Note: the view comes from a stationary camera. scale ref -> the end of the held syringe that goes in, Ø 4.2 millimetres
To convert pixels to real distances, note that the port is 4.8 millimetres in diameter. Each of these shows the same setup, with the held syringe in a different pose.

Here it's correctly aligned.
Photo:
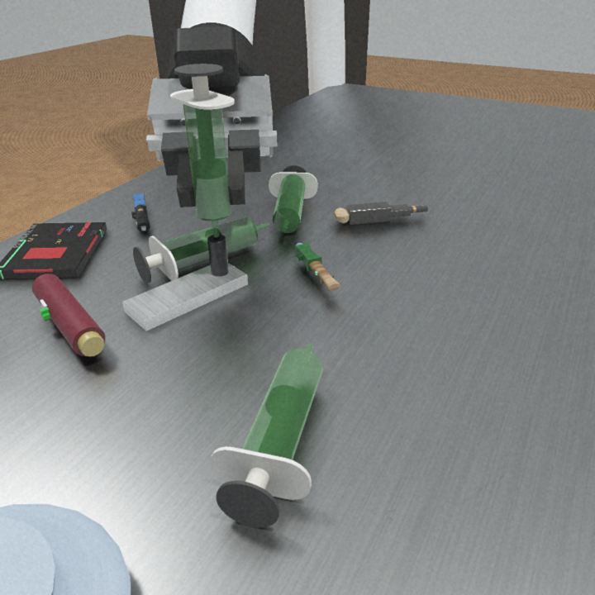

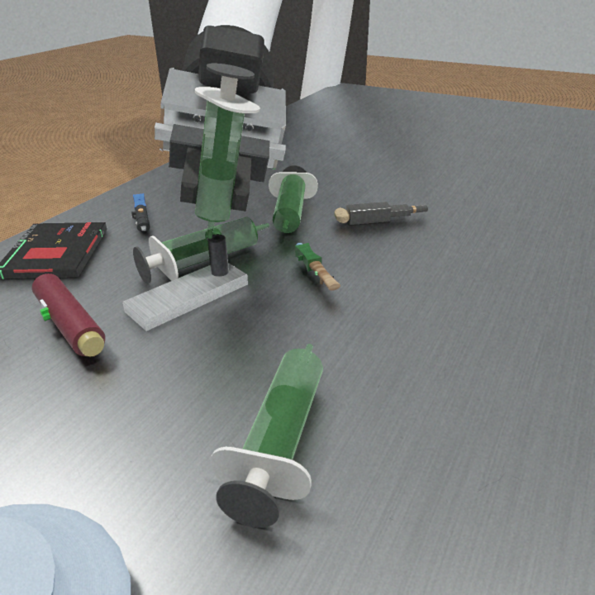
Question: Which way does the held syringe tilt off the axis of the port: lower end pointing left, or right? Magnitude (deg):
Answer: 12° left

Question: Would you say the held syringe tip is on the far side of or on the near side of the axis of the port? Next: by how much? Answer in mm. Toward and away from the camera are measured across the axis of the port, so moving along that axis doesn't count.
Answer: 4.1 mm to the near side
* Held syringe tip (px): [209, 237]
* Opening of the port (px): [216, 238]

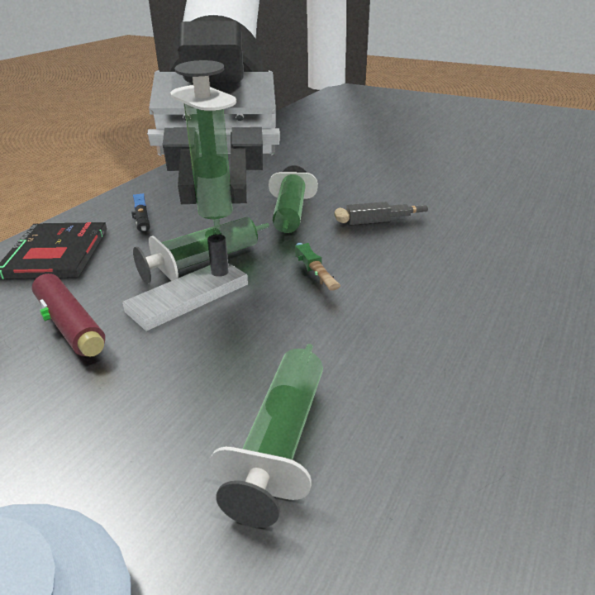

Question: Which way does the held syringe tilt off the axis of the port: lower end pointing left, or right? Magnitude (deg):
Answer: 0°

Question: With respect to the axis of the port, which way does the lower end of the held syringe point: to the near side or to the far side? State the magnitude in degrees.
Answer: 4° to the far side
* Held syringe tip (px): [217, 232]
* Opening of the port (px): [216, 238]

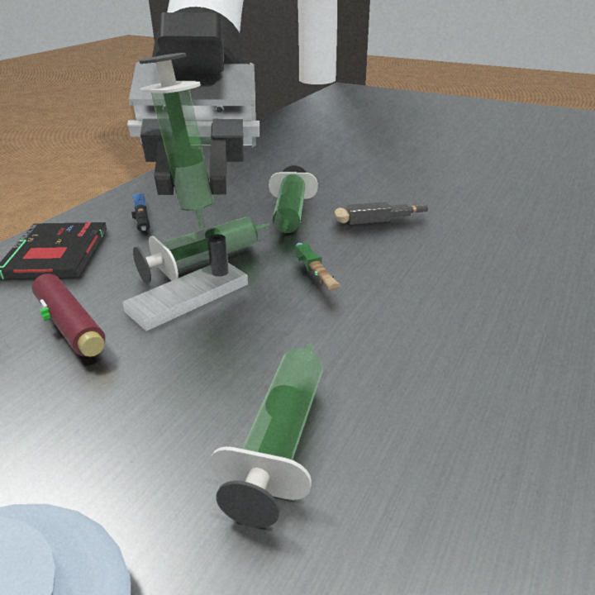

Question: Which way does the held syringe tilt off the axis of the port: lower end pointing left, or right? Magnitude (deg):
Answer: 6° right

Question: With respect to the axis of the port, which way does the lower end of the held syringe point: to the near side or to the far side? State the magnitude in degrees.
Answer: 6° to the near side

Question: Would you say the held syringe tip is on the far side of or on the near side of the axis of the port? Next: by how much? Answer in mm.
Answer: 2.1 mm to the far side
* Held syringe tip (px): [202, 228]
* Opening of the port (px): [216, 238]
